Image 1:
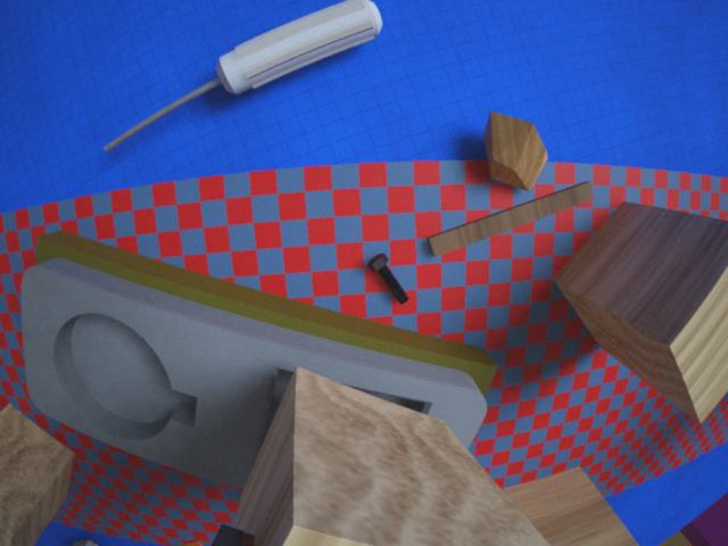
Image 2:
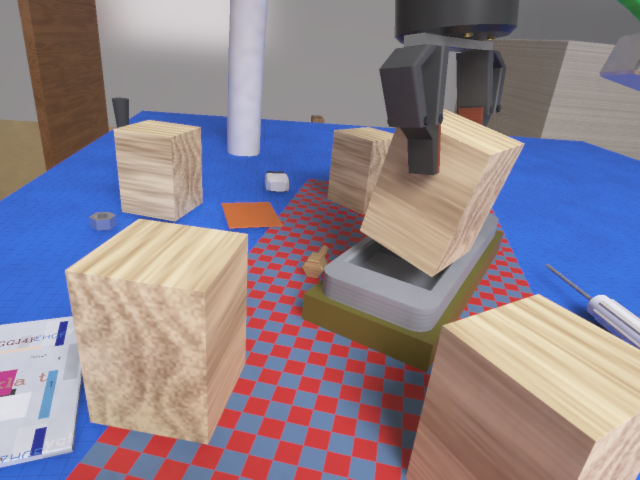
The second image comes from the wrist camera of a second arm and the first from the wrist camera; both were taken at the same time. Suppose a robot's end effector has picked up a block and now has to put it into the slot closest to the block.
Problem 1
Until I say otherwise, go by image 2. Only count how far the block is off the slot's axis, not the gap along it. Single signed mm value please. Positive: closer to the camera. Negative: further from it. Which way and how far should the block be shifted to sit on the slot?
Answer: -2.4

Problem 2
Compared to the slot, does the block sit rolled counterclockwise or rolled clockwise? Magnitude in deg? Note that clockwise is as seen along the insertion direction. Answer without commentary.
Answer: 9 degrees clockwise

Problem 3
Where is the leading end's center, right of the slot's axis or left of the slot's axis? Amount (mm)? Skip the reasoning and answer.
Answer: 6.9 mm right

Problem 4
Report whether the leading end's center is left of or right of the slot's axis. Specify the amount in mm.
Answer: 6.9 mm right

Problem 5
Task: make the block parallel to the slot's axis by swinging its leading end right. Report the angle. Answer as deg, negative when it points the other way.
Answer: 11

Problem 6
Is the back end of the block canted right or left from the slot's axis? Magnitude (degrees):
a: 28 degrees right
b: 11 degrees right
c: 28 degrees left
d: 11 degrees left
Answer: b

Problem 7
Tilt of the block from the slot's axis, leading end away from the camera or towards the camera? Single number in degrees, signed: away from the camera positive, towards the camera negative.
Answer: 5

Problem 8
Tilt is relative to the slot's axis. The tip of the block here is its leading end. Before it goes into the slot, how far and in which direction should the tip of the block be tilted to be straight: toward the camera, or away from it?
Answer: 5° toward the camera
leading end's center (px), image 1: (340, 461)
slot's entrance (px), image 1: (334, 448)
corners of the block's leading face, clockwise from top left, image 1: (296, 365), (442, 420), (377, 533), (241, 494)
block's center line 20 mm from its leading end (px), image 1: (346, 491)
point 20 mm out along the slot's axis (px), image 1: (334, 481)
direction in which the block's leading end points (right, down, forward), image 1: [-0.15, -0.06, 0.99]
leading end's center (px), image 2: (415, 241)
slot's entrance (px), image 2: (402, 258)
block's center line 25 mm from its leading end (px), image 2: (429, 210)
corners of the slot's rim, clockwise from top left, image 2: (346, 260), (381, 234), (454, 256), (428, 288)
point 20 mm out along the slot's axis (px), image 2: (407, 233)
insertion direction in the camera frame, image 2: [-0.09, 0.91, 0.41]
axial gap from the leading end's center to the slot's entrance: 16.2 mm
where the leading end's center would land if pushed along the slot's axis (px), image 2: (411, 261)
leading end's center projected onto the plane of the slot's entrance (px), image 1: (339, 435)

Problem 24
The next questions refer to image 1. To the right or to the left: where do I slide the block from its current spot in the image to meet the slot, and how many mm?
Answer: To the left, 2.3 mm
